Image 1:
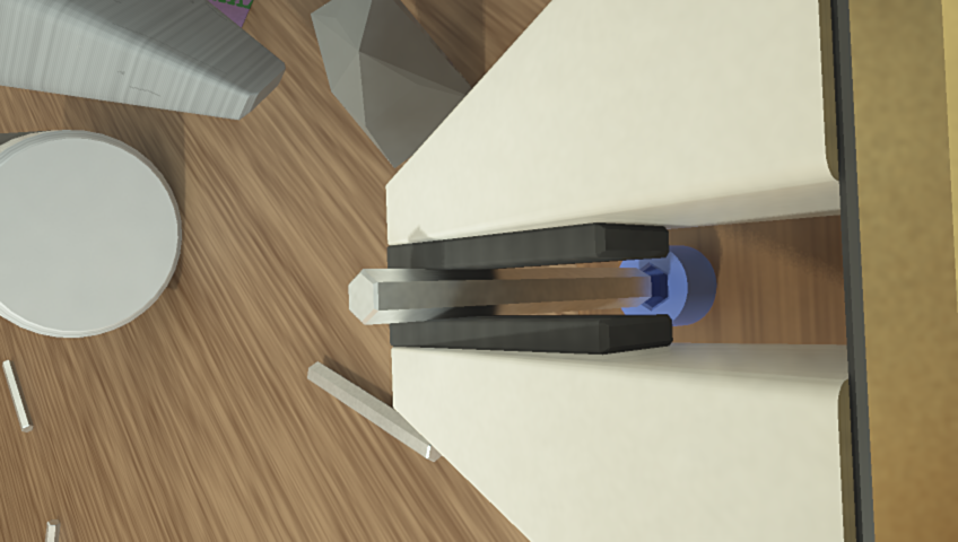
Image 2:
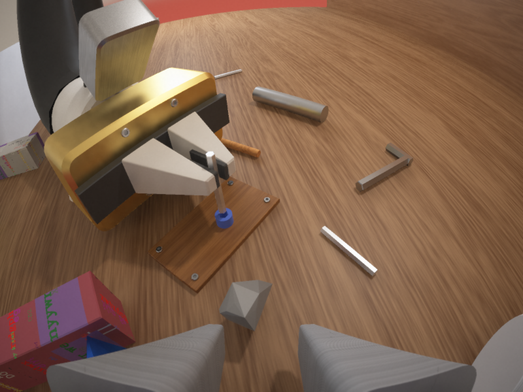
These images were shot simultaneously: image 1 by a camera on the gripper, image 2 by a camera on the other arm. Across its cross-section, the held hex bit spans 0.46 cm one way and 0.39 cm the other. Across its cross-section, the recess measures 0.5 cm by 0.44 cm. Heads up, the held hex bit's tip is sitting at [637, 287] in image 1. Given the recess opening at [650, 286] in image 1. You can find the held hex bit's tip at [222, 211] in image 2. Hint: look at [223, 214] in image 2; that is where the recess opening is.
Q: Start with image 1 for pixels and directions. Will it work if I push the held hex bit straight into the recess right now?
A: Yes. It's lined up and straight, so guide it straight in.
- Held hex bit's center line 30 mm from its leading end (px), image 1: [442, 294]
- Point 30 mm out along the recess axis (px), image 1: [463, 293]
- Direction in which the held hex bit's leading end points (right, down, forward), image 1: [0.73, -0.01, 0.69]
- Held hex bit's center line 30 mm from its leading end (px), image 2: [213, 168]
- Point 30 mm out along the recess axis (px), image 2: [214, 173]
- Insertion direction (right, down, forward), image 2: [0.05, 0.71, 0.71]
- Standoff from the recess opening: 2.7 mm
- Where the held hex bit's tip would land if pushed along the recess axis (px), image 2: [223, 214]
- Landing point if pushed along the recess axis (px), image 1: [651, 286]
